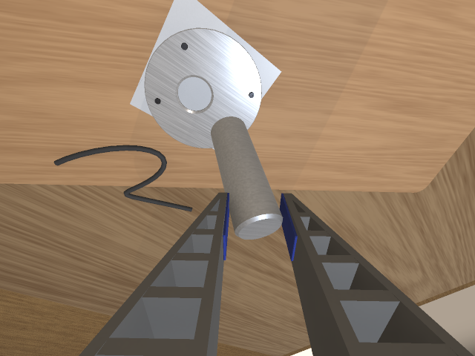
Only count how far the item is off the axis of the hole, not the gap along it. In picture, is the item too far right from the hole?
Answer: Yes
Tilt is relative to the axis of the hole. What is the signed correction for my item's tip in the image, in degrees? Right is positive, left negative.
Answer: 7°
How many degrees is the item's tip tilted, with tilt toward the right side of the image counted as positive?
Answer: -7°
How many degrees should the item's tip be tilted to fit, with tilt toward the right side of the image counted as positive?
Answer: 7°
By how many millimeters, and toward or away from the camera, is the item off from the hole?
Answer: 13 mm away from the camera.
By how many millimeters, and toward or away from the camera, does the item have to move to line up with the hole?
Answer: 13 mm toward the camera.
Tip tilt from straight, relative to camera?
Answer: 15° toward the camera.
